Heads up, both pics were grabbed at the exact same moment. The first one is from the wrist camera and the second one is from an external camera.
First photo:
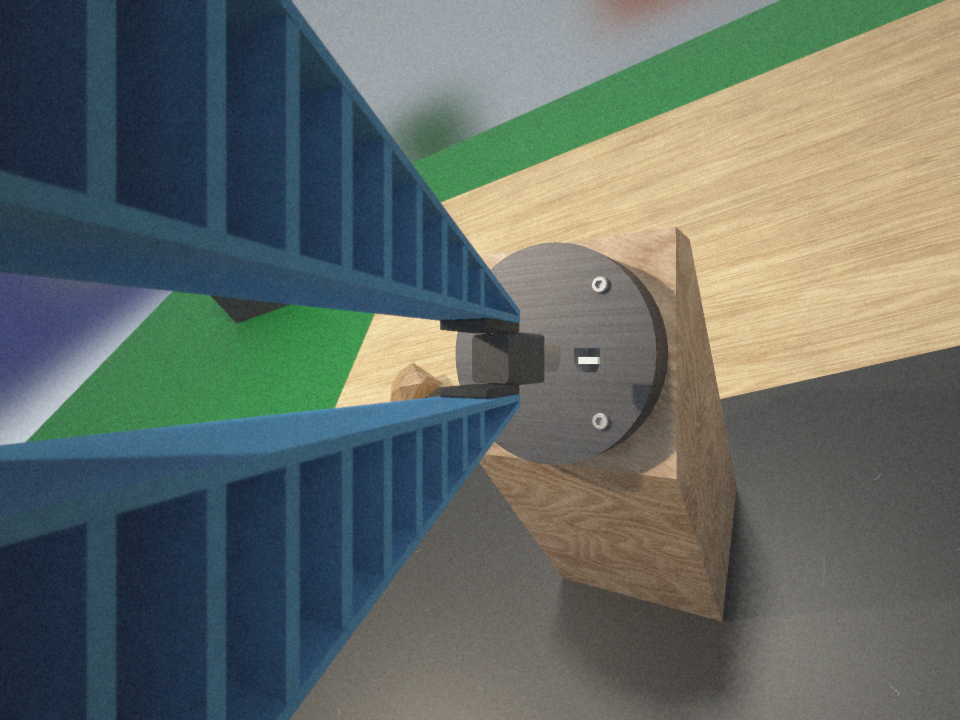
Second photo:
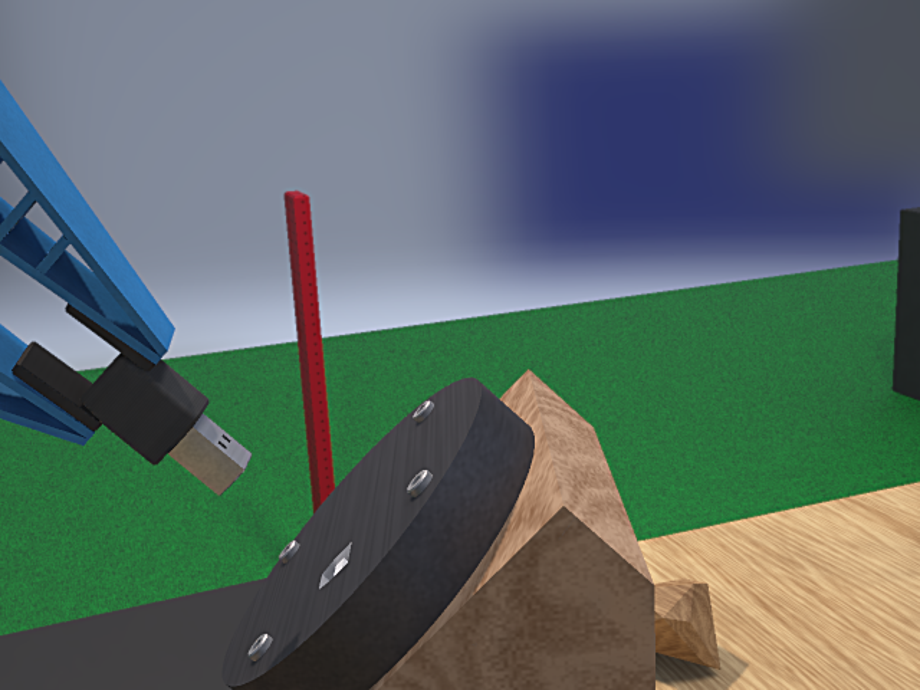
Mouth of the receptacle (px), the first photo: (587, 360)
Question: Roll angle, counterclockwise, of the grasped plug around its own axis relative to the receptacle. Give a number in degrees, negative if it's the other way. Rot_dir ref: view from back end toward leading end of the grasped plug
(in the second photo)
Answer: 0
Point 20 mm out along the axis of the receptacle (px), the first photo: (559, 360)
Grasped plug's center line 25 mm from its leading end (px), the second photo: (125, 385)
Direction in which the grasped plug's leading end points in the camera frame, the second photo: [0.73, 0.65, 0.19]
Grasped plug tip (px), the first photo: (547, 358)
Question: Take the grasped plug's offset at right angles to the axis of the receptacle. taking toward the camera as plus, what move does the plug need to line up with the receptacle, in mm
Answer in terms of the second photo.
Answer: +1.3 mm
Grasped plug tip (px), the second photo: (235, 476)
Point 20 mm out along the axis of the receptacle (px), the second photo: (250, 497)
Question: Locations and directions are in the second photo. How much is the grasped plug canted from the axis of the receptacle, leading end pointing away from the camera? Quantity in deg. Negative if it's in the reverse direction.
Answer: 0
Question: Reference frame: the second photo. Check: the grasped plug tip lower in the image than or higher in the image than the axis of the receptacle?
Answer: Higher
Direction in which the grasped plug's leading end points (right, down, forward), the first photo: [0.57, 0.00, 0.82]
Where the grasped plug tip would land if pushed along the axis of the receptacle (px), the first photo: (582, 358)
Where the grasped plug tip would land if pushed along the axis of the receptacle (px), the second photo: (338, 560)
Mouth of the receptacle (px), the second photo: (335, 566)
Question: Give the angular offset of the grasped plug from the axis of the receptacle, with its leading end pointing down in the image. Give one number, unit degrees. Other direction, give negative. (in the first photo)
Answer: 0
